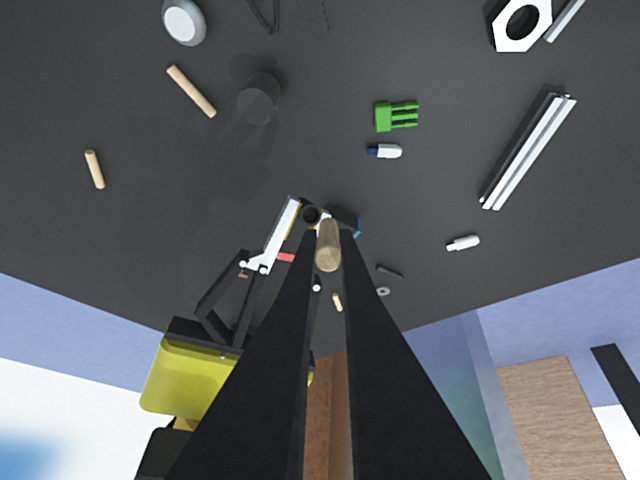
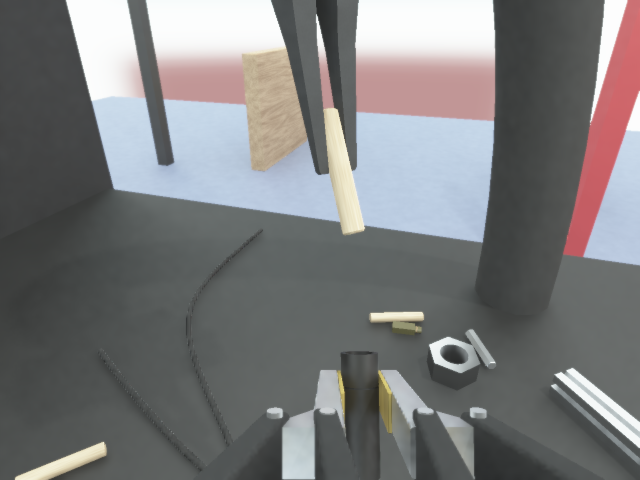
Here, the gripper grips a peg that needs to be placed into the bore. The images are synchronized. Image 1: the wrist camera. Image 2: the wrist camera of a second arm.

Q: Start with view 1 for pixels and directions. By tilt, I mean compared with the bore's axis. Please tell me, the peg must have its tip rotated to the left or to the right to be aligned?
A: To the left.
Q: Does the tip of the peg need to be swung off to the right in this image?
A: No.
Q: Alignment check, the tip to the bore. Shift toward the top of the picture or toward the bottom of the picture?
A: Down
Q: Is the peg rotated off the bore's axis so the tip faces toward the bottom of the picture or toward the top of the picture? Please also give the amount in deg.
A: Up, 1°
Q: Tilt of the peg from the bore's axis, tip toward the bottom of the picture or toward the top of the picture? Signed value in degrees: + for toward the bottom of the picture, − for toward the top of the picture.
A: -1
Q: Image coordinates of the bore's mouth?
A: (310, 215)
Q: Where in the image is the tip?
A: (328, 226)
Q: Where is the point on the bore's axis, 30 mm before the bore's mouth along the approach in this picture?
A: (320, 223)
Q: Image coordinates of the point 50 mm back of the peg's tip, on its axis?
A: (328, 255)
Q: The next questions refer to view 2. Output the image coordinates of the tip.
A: (354, 233)
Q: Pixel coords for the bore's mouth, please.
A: (359, 352)
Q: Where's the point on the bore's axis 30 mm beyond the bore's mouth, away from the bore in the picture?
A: (358, 279)
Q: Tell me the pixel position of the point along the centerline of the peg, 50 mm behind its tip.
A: (328, 121)
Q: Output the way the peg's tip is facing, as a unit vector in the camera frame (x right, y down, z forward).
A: [0.22, 0.98, -0.05]
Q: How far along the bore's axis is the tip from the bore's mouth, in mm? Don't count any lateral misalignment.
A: 50 mm
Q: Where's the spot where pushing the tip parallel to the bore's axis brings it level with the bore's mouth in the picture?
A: (355, 352)
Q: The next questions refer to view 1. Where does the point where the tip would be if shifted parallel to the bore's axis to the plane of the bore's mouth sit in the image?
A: (310, 211)
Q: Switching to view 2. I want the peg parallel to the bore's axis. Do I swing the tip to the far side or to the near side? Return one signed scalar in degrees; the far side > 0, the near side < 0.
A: -7
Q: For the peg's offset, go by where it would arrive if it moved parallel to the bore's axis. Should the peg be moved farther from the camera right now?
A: No
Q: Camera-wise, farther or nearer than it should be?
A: Farther
